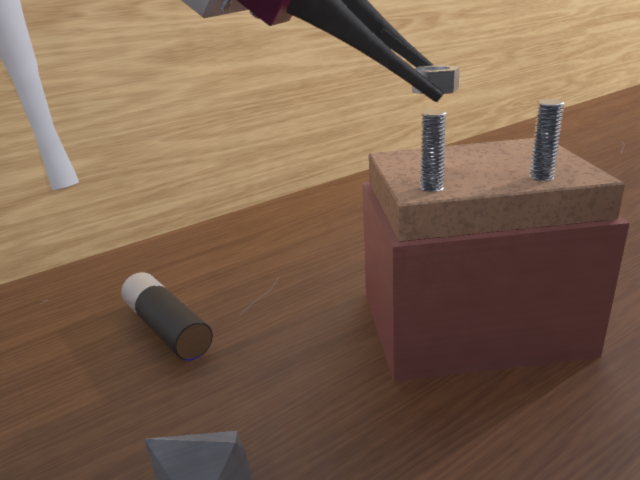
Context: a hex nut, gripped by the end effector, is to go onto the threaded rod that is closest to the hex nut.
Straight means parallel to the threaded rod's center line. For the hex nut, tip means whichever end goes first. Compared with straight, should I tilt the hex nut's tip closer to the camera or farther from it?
Farther from the camera.
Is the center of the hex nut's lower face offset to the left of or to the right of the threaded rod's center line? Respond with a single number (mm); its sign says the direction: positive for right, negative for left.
0.3
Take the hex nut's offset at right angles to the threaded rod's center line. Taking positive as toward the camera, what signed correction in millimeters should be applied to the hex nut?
+3.0 mm
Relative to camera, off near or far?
Far
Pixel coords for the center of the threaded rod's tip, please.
[434, 112]
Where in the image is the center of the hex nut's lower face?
[435, 91]
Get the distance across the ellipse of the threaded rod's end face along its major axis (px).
25 px
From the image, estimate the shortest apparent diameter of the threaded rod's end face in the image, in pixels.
6 px
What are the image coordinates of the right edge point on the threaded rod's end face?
[446, 111]
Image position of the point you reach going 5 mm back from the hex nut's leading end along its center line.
[435, 77]
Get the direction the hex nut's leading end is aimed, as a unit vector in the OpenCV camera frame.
[0.05, 0.91, 0.42]
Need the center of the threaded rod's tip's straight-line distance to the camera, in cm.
22.0 cm
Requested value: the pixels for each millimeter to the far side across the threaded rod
0.6
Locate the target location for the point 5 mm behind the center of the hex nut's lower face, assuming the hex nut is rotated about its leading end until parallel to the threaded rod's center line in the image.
[435, 77]
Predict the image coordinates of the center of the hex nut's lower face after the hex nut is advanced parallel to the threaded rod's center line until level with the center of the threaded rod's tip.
[434, 110]
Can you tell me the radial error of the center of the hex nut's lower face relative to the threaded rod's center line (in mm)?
3.0 mm
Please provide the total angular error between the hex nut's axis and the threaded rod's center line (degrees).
2.0°
